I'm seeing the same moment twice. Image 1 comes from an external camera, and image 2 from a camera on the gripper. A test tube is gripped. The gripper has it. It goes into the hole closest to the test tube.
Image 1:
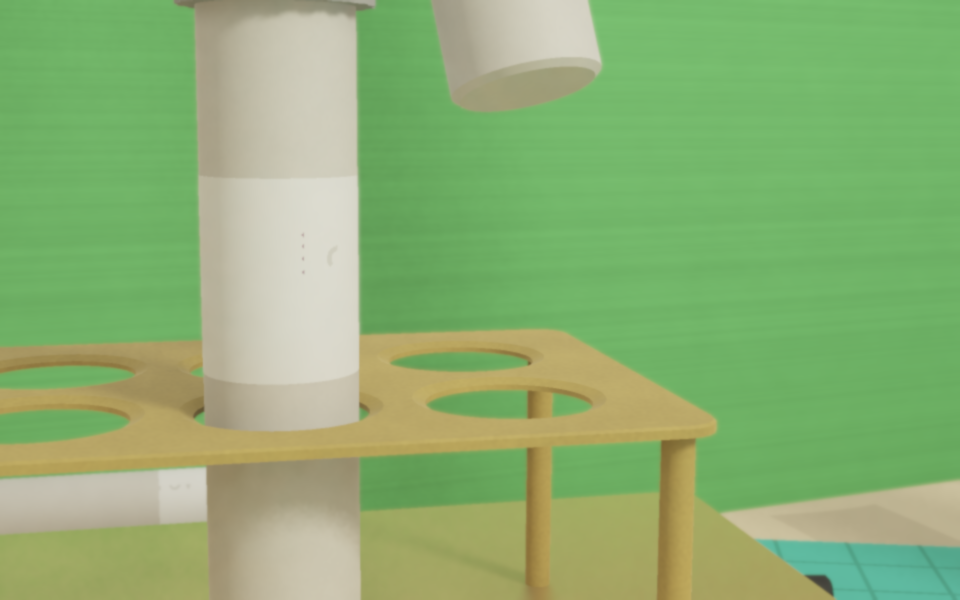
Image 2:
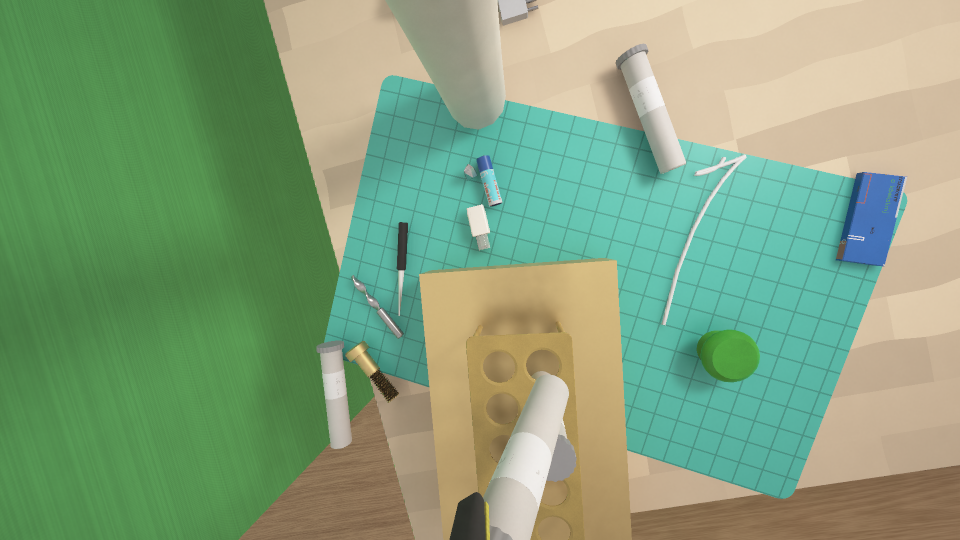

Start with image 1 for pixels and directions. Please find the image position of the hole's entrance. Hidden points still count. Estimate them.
(509, 396)
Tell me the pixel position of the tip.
(527, 90)
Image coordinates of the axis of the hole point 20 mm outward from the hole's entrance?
(510, 267)
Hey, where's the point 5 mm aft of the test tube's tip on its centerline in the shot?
(520, 57)
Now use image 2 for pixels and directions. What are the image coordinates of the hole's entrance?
(542, 366)
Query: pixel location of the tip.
(551, 389)
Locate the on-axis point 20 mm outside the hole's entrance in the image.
(544, 376)
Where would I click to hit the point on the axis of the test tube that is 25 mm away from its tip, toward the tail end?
(543, 413)
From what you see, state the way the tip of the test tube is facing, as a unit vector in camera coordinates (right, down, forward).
[0.39, -0.23, 0.89]
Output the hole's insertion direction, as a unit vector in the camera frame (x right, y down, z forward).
[0.12, -0.07, 0.99]
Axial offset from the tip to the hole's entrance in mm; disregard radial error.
46.6 mm
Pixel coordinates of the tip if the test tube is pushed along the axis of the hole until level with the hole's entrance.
(546, 364)
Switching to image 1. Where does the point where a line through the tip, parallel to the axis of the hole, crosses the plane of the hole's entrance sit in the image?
(524, 400)
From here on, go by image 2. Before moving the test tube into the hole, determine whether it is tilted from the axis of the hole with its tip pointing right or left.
right
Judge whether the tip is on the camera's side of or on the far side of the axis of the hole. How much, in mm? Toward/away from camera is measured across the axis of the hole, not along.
camera's side, 1.3 mm
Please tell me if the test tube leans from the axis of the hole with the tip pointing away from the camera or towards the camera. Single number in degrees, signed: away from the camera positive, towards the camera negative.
-6.6
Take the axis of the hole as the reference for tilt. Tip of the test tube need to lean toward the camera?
No
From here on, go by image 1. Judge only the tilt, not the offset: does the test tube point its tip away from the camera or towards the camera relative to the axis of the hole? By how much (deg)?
towards, 14.1°
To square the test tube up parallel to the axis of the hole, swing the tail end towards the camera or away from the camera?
towards
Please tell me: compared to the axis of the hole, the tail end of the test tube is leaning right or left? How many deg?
left, 12.2°
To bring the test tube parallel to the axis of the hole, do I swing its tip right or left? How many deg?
left, 12.2°
